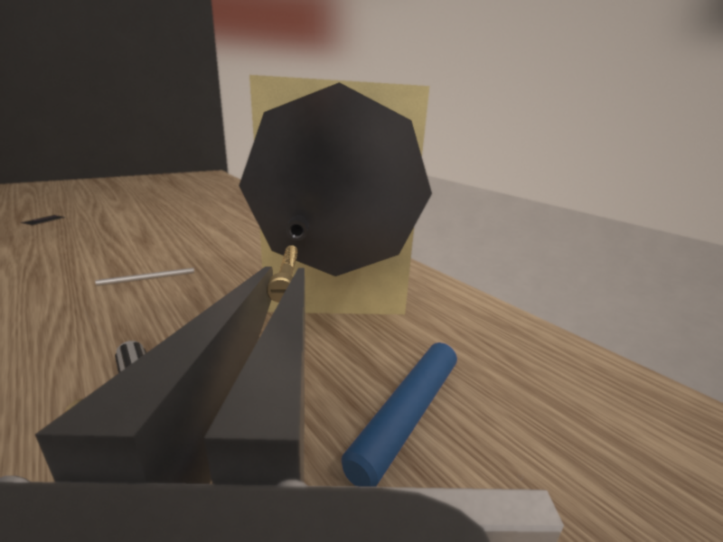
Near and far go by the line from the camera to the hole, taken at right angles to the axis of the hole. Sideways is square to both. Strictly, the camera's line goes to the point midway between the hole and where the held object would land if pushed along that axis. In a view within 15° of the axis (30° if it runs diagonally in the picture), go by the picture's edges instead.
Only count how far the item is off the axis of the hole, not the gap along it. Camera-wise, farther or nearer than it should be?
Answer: Farther
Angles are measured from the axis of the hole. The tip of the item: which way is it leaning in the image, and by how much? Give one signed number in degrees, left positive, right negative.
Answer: 1.8°
